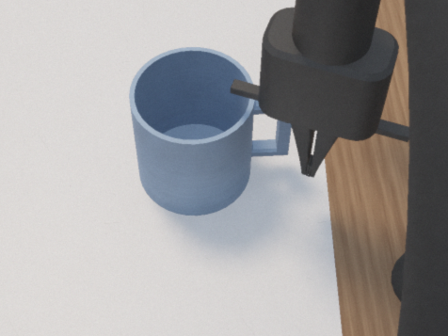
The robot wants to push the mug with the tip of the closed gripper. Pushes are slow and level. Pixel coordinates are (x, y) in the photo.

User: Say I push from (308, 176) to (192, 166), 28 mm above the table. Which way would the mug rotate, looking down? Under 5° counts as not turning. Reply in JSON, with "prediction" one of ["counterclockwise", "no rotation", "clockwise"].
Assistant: {"prediction": "clockwise"}
